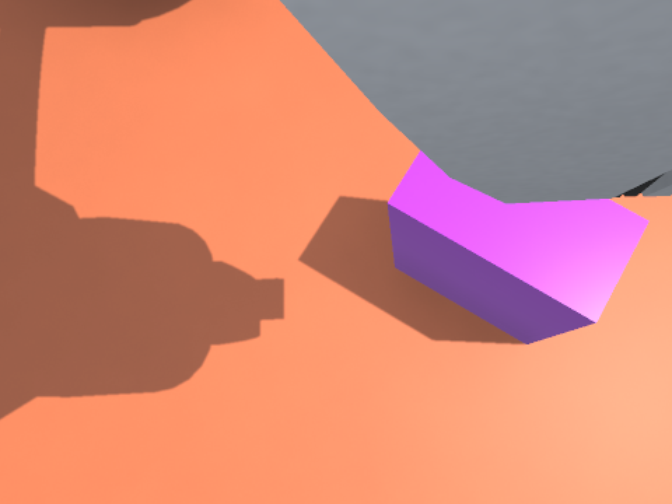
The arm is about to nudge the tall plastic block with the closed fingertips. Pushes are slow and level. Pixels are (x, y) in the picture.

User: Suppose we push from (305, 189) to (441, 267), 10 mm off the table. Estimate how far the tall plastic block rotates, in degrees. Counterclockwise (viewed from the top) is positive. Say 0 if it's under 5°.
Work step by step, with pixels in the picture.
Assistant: In the picture, it goes mostly right.
The center of mass is at (494, 249). Projected to the push's height, it's at (481, 268).
The push's line passes below the center of mass.
Pushing right, below the center of mass, turns it counterclockwise.
Answer: 11
